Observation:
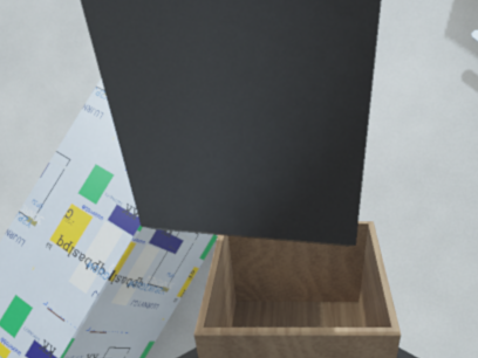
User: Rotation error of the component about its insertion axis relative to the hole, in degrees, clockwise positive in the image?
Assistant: +9
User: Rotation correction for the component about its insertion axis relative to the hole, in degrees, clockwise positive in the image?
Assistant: -9
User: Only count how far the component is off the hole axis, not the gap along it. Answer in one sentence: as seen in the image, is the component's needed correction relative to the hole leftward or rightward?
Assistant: Its needed correction is rightward.
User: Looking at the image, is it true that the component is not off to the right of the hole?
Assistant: Yes
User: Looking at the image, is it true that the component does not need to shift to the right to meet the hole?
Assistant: No
